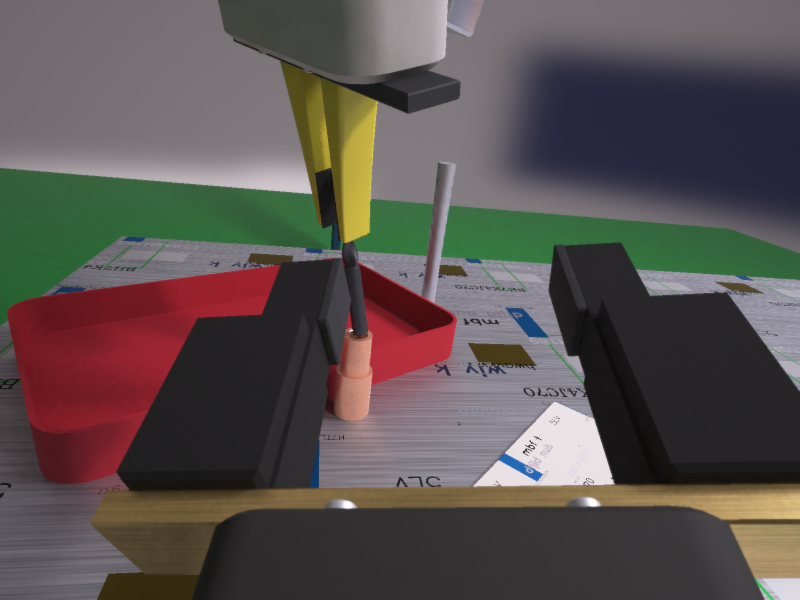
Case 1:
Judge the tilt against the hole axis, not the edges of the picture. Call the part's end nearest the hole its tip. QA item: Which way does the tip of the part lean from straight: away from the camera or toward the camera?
The tip leans 3° toward the camera.

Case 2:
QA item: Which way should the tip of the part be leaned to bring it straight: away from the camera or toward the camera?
The tip should be leaned 3° away from the camera.

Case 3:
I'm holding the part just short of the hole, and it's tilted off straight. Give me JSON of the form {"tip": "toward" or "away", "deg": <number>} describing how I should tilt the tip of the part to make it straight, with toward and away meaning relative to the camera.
{"tip": "away", "deg": 3}

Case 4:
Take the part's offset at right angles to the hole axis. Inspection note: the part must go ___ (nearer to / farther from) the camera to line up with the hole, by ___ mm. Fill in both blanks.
Farther from, 2.9 mm

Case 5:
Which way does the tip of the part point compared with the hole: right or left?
Right

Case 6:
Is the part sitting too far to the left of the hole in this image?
No

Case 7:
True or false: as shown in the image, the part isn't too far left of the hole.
True

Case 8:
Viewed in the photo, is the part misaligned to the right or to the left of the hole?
Right
